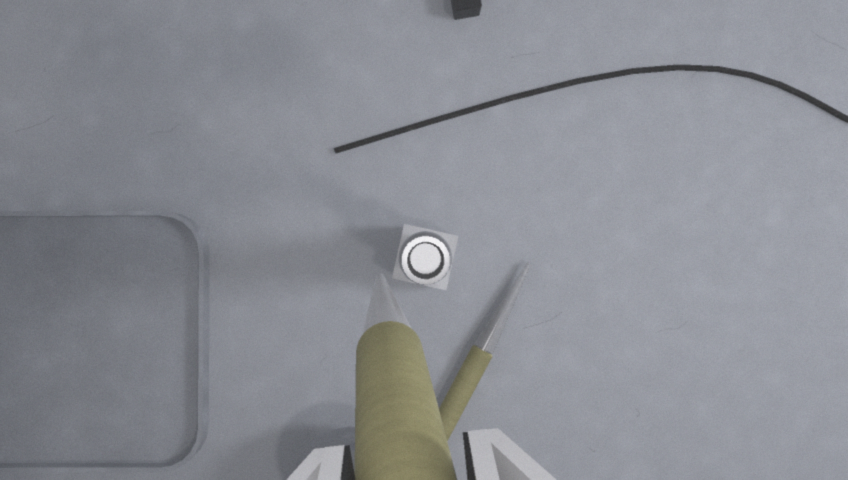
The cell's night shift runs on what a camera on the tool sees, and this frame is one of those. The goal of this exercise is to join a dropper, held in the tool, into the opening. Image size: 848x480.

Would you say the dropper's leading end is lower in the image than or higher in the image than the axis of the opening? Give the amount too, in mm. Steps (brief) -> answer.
Tip at (380, 277), opening at (425, 260)
Gap along the axis ≈ 30.0 mm
Pushed straight in, it lands at (386, 273)
Its miss has a component of 13.2 px down in the image
Scale that way ≈ 3.18 px/mm
Offset = 13.2 / 3.18 = 4.2 mm
Answer: 4.2 mm lower

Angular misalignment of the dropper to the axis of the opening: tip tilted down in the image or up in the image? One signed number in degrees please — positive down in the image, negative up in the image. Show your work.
Tip at (380, 277)
50 mm back along its center line: (388, 344)
If it were straight, that would be at (362, 287)
The difference has a component of 57.4 px down in the image
At about 5.21 px/mm, that's 57.4 / 5.21 = 11.0 mm
Its back end leans asin(11.0 / 50) = 13° that way, so its tip points up in the image
Answer: -13

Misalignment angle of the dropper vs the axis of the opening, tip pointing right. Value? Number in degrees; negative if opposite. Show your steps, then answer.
Tip at (380, 277)
50 mm back along its center line: (388, 344)
If it were straight, that would be at (362, 287)
The difference has a component of 25.6 px right
At about 5.2 px/mm, that's 25.6 / 5.2 = 4.9 mm
Its back end leans asin(4.9 / 50) = 6° that way, so its tip points left
Answer: -6

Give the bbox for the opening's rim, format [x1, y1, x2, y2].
[406, 241, 444, 279]

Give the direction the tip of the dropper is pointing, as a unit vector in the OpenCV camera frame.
[-0.10, -0.20, 0.97]

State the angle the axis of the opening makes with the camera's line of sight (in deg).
1

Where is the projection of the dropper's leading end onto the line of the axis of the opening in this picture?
(426, 261)
